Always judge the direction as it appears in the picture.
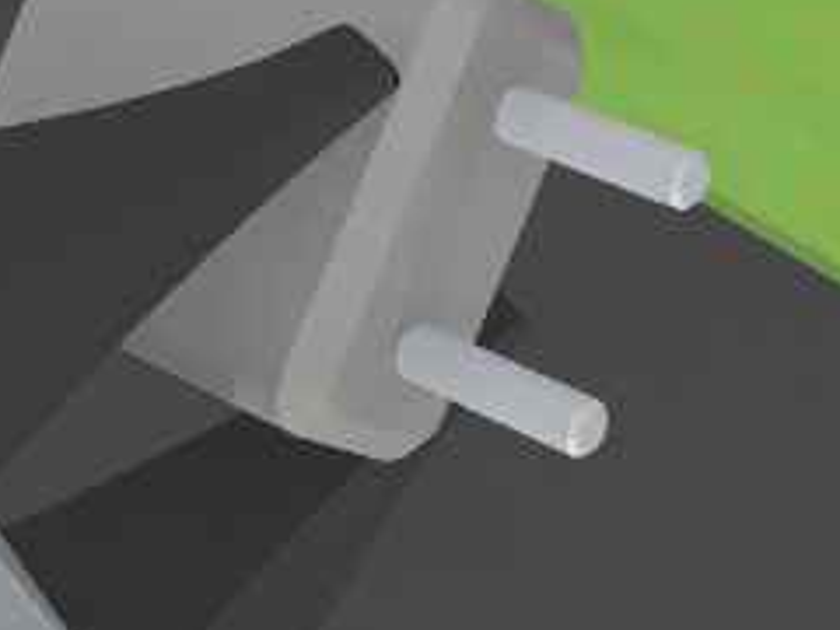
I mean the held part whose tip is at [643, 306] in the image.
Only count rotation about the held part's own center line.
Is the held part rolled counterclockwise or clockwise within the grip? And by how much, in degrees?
counterclockwise, 27°
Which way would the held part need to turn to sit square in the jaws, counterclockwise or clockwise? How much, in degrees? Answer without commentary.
clockwise, 27°
